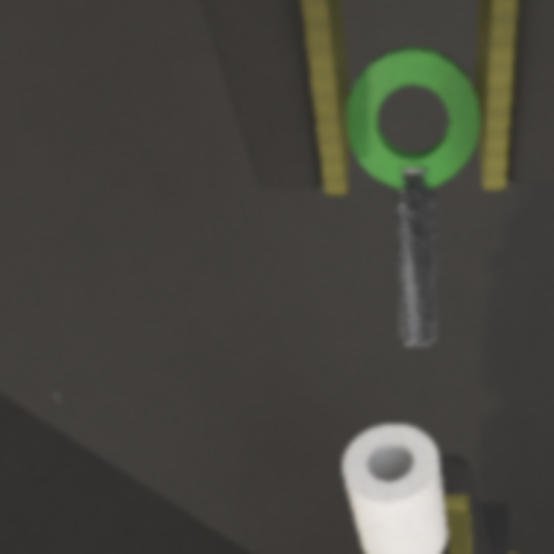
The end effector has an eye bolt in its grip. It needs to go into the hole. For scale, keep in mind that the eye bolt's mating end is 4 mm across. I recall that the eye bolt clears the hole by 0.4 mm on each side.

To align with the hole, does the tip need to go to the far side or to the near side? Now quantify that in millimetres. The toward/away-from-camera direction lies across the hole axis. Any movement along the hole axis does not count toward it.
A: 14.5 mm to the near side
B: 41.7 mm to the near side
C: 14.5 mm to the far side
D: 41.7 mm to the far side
A
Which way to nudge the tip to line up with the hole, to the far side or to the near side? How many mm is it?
Near side, 14.5 mm
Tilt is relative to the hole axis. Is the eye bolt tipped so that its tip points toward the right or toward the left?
Its tip points toward the left.
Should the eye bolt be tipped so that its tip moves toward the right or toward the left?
Its tip should move toward the right.
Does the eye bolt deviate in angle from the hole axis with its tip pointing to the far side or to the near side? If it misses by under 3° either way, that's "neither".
Near side
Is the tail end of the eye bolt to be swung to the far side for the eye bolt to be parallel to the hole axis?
No
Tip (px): (418, 338)
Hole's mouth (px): (390, 462)
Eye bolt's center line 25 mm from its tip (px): (412, 101)
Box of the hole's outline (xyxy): [366, 443, 414, 481]
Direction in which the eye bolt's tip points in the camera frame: [0.03, 0.82, 0.58]
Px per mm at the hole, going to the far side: 7.9
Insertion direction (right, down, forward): [0.10, 0.60, 0.79]
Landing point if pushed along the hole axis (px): (420, 352)
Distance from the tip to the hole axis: 15.3 mm
